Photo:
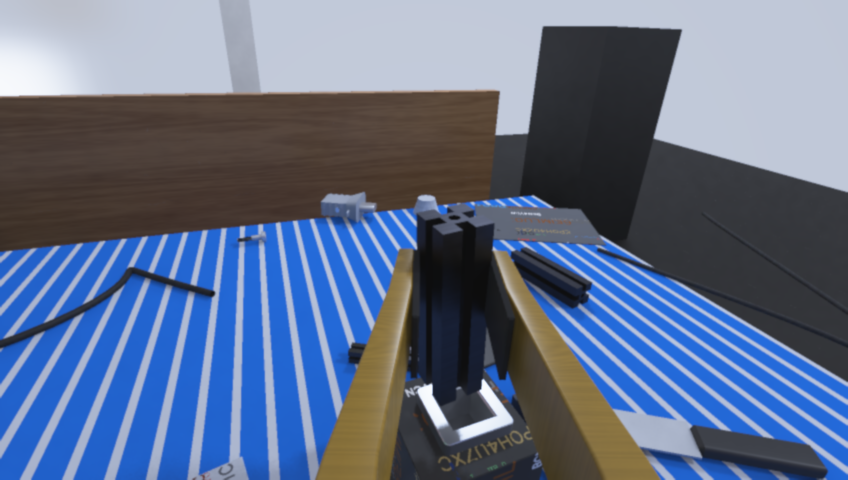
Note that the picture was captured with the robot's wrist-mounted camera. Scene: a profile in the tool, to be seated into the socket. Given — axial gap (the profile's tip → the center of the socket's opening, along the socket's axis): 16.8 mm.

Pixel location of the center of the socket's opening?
x=463, y=404
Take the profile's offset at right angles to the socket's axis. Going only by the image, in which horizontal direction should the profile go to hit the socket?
Rightward
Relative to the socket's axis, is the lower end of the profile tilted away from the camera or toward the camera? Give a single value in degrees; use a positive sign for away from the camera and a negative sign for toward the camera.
1
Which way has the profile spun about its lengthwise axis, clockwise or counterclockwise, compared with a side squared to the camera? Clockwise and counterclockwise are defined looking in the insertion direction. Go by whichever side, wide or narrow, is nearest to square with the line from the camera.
counterclockwise
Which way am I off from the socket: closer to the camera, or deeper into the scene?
Closer to the camera.
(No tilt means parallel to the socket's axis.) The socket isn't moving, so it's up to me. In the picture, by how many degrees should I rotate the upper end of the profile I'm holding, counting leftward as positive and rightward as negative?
-2°
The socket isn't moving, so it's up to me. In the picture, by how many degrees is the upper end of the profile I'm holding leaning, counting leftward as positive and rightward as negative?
2°
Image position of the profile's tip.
x=449, y=381
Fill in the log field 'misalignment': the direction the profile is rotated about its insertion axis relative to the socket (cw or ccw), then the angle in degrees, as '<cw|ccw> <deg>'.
ccw 3
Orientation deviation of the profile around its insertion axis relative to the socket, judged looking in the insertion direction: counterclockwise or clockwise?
counterclockwise
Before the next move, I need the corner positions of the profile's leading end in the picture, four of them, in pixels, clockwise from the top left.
x=418, y=374, x=457, y=359, x=482, y=389, x=440, y=406
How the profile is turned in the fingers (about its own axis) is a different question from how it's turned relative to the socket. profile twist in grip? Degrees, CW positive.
-26°
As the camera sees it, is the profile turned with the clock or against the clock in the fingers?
against
